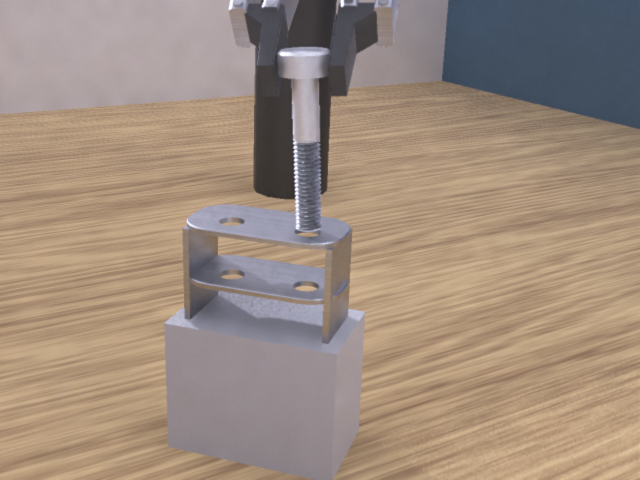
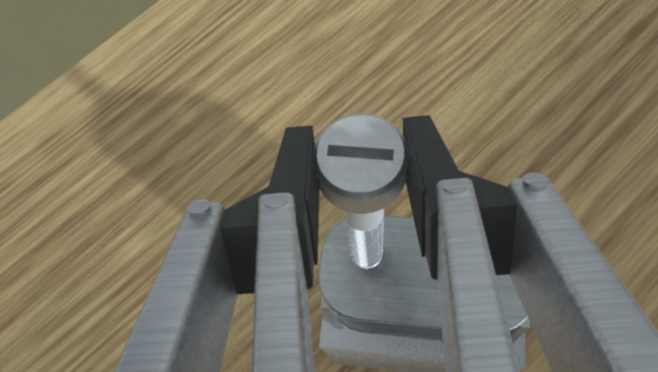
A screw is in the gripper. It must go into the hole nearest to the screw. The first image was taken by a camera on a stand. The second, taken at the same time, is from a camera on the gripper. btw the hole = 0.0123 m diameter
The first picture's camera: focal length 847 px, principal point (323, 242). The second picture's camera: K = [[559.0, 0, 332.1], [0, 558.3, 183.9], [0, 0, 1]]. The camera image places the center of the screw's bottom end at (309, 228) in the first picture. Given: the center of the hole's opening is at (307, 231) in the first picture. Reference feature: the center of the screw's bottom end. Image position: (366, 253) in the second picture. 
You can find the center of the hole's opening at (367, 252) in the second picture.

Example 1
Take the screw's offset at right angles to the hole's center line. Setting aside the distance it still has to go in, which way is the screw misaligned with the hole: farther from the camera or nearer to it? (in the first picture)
Farther
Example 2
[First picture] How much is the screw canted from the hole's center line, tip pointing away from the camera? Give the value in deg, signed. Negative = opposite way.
0
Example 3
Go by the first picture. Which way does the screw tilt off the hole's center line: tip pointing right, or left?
right
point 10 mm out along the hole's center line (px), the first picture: (308, 211)
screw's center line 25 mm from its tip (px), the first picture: (307, 175)
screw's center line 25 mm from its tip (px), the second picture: (365, 230)
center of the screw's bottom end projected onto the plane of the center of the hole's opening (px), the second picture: (366, 254)
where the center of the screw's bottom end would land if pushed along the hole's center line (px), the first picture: (309, 231)
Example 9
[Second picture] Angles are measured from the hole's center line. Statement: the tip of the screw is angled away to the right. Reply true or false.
false
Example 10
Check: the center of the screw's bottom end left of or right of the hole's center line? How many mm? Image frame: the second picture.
0.6 mm left
